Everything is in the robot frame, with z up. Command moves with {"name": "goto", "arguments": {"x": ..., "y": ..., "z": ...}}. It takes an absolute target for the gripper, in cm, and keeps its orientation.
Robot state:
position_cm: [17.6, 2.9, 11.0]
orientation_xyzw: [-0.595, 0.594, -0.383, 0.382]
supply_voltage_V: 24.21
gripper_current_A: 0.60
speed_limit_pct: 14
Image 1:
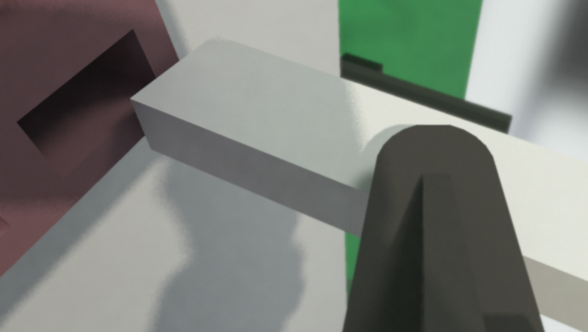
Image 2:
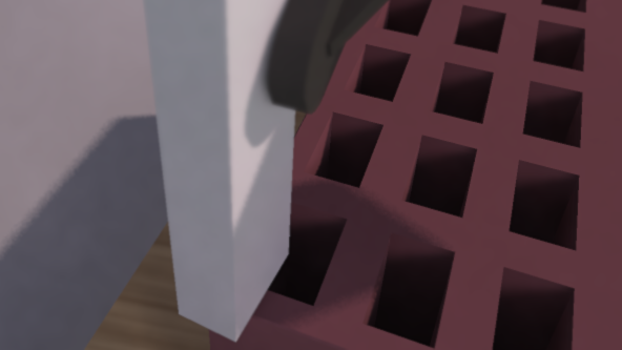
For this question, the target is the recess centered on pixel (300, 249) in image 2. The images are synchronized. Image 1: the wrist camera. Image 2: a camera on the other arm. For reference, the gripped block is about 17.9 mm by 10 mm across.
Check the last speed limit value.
14%
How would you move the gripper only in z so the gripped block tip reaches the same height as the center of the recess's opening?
{"name": "goto", "arguments": {"x": 17.6, "y": 2.9, "z": 10.9}}
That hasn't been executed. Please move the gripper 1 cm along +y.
{"name": "goto", "arguments": {"x": 17.6, "y": 3.9, "z": 11.0}}
